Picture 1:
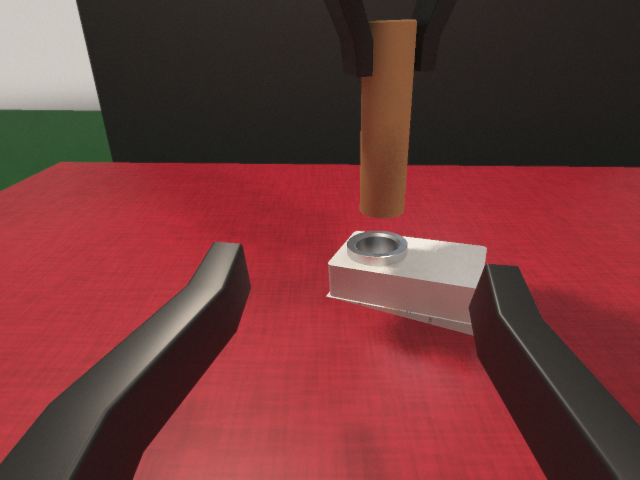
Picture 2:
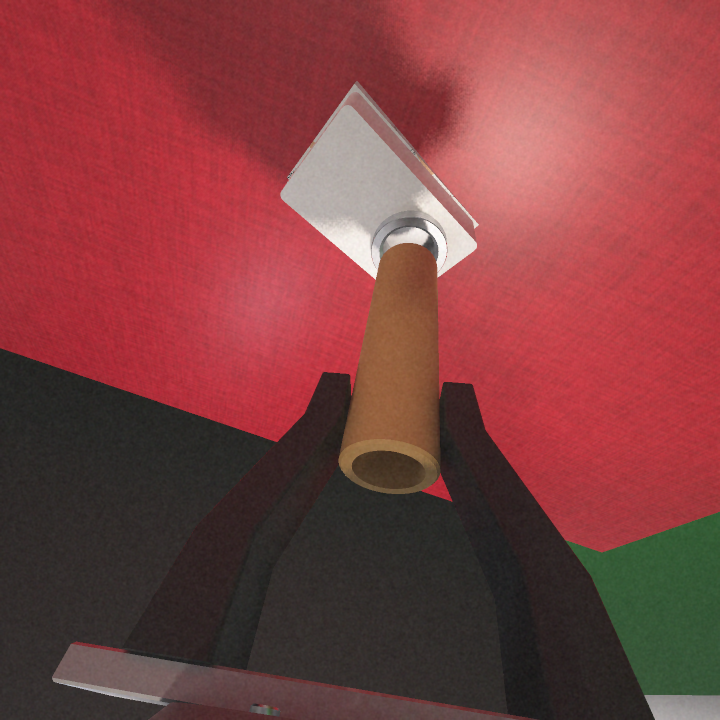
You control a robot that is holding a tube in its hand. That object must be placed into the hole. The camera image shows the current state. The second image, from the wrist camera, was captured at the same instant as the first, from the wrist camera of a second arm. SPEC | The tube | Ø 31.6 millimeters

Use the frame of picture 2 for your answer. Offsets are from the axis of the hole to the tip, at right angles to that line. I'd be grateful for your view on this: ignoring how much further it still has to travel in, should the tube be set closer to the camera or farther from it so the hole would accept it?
farther
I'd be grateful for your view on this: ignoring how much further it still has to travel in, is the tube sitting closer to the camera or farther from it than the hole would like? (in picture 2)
closer
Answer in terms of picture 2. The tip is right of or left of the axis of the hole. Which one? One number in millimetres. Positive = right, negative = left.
0.1
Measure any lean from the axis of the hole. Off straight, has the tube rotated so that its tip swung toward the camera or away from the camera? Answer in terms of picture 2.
Away from the camera
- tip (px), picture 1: (381, 209)
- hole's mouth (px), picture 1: (376, 242)
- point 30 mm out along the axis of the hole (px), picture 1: (376, 206)
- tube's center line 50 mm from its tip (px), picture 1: (384, 139)
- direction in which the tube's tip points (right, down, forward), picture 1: [0.03, 0.89, 0.46]
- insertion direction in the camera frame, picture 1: [0.06, 0.91, 0.42]
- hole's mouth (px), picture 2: (408, 253)
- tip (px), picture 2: (407, 270)
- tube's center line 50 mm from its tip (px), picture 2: (401, 328)
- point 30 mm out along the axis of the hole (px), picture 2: (406, 282)
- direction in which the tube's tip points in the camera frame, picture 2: [0.14, -0.70, 0.70]
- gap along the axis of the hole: 30.2 mm
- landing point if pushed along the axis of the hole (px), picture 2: (409, 241)
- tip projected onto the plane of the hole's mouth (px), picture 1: (381, 246)
